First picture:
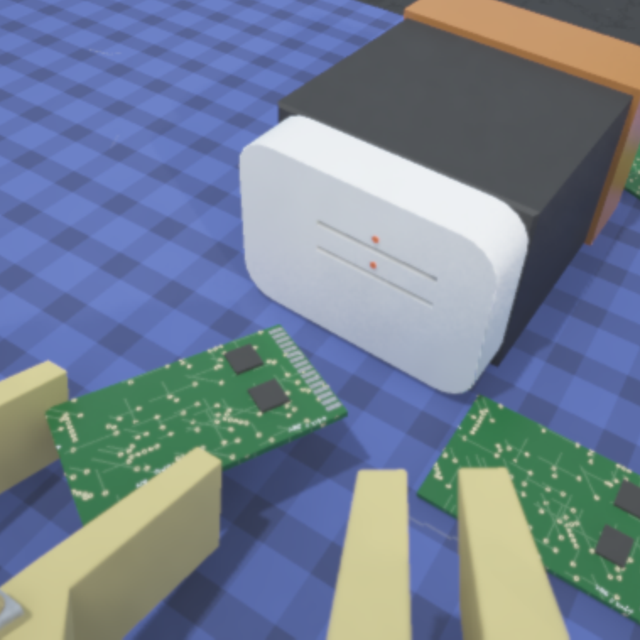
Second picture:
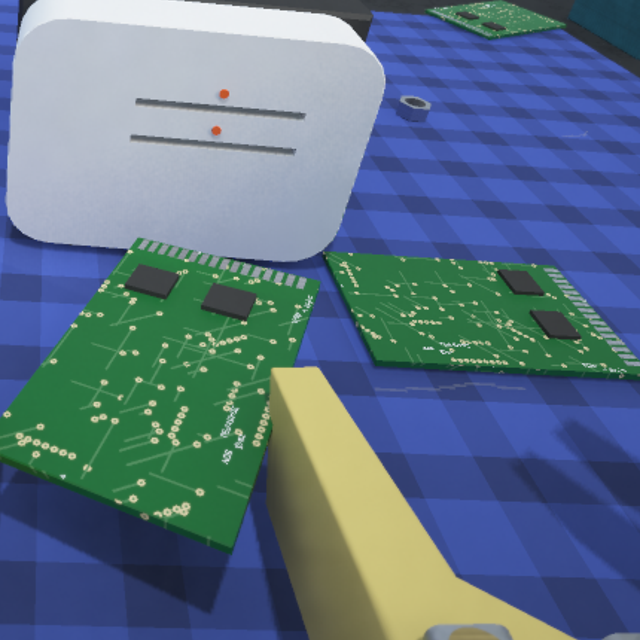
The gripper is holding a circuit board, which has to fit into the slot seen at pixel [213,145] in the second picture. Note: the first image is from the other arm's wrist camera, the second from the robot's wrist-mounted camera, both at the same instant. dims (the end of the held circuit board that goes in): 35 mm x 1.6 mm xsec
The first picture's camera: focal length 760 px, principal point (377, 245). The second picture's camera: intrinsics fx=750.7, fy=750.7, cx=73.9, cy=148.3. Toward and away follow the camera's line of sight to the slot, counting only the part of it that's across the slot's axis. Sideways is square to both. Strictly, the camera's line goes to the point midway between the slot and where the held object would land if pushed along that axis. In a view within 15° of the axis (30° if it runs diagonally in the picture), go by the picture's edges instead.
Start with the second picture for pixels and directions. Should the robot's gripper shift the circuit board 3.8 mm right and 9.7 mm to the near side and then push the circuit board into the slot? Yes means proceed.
No. Swing the circuit board's rear end 23 degrees right and 12 degrees to the far side, pivoting on its tip. Turn it 7 degrees clockwise, as seen from its rear end. Then make that move, and guide it straight in.
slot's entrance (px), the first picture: (372, 275)
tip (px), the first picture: (312, 366)
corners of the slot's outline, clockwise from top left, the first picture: (316, 244), (433, 303), (432, 308), (316, 250)
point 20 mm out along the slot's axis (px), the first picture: (326, 322)
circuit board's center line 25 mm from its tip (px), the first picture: (213, 406)
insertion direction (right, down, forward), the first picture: [0.54, -0.53, 0.65]
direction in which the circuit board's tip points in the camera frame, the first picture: [0.85, -0.28, 0.44]
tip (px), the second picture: (224, 261)
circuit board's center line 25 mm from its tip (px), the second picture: (181, 340)
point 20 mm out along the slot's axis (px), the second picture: (228, 198)
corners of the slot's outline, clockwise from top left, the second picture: (130, 134), (296, 148), (294, 156), (129, 142)
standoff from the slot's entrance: 25.8 mm
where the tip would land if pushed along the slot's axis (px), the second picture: (205, 186)
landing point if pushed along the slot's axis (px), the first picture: (371, 304)
